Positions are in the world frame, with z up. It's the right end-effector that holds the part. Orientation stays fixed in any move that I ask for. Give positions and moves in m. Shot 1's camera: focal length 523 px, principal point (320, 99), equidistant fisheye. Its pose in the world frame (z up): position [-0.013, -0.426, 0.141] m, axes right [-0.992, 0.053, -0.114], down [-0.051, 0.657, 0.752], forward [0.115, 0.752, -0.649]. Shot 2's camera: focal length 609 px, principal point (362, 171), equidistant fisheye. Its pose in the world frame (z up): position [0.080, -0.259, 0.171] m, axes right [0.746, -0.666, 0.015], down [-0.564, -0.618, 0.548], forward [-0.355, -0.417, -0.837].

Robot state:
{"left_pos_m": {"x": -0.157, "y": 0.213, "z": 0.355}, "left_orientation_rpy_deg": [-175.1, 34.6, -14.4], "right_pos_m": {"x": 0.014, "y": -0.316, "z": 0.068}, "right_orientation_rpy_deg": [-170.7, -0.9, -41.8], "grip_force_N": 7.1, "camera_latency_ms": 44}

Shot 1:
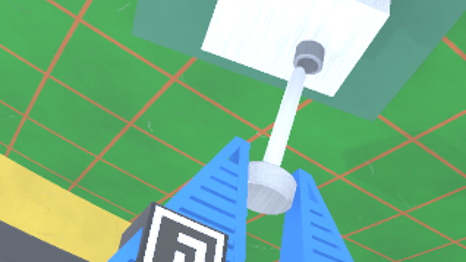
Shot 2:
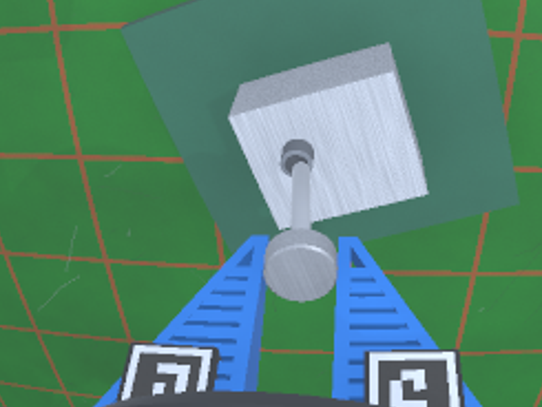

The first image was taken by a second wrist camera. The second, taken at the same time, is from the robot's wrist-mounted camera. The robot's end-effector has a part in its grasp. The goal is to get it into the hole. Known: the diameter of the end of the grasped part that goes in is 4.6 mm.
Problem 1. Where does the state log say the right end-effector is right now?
{"x": 0.014, "y": -0.316, "z": 0.068}

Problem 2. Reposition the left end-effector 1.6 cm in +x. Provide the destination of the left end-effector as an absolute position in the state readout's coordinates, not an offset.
{"x": -0.141, "y": 0.213, "z": 0.355}

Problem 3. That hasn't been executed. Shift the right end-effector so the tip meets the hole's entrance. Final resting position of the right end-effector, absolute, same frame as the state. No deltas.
{"x": 0.012, "y": -0.316, "z": 0.066}
